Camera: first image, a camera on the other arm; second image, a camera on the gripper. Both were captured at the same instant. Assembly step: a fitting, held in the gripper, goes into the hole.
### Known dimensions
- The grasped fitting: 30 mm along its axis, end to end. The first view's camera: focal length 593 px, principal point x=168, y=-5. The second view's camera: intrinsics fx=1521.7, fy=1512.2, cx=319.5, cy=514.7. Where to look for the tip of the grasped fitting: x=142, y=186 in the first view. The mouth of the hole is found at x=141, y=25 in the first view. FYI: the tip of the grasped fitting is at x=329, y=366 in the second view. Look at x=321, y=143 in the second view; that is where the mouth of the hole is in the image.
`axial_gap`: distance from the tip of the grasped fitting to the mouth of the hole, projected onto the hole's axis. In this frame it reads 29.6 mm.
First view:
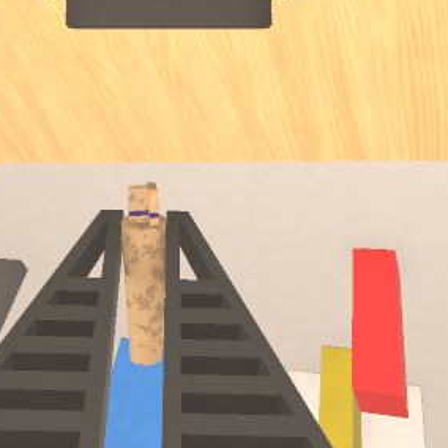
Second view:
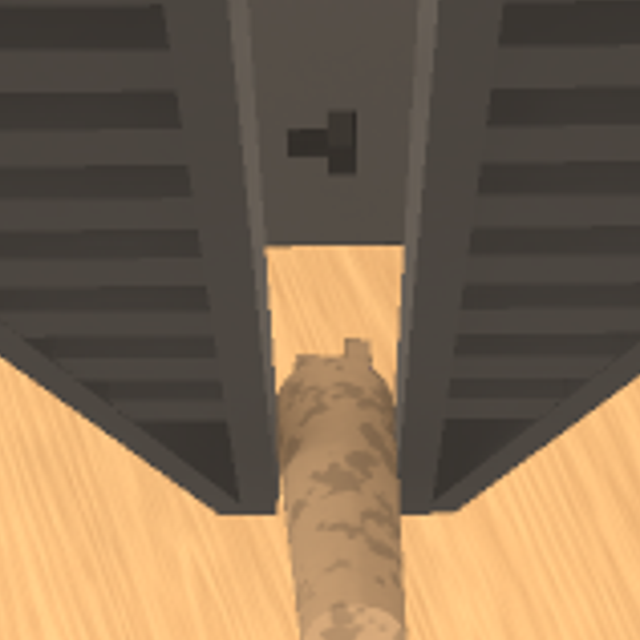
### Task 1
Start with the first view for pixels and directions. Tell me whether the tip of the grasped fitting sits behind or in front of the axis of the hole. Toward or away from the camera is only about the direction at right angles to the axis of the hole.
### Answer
behind
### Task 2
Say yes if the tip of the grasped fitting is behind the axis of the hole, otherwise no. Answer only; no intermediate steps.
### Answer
yes
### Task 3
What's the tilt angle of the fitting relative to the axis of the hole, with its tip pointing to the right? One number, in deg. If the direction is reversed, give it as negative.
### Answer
-1.3
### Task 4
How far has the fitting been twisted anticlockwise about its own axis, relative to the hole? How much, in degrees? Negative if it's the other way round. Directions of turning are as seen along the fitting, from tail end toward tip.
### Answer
-6.6
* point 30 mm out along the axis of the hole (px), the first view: x=141, y=196
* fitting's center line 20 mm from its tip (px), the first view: x=145, y=296
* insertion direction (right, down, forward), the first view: [0.00, -1.00, 0.02]
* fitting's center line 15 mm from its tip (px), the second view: x=340, y=487
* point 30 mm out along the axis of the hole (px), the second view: x=329, y=316
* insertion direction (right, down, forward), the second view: [-0.02, -0.60, 0.80]
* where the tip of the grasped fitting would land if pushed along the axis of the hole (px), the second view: x=322, y=190
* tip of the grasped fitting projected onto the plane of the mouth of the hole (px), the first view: x=142, y=24
